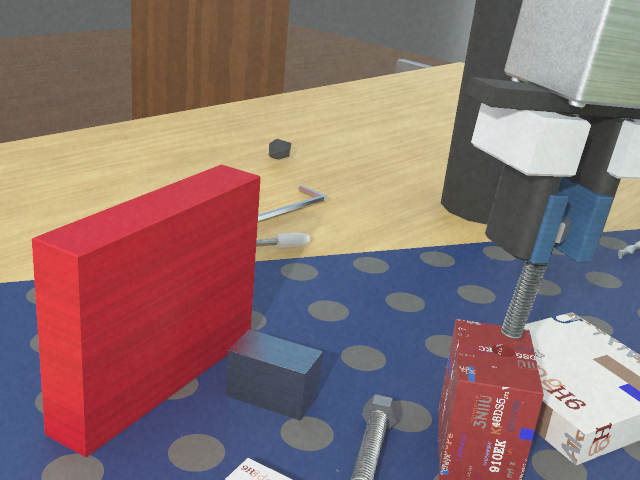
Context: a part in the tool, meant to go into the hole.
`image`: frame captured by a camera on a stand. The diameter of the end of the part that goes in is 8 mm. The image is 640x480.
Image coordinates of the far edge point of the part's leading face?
(511, 328)
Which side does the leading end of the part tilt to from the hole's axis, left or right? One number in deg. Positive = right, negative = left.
-6
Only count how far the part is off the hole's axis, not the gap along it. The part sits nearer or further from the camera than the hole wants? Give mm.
Nearer, 2 mm.
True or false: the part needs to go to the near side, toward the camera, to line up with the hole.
False
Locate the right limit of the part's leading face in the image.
(521, 336)
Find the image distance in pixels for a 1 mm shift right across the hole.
2.7
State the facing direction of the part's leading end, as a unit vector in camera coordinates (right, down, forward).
[-0.20, 0.89, 0.42]
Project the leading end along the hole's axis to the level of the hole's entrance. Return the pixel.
(506, 353)
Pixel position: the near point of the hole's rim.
(502, 356)
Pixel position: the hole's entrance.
(503, 350)
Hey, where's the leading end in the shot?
(510, 333)
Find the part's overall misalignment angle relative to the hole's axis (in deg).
6
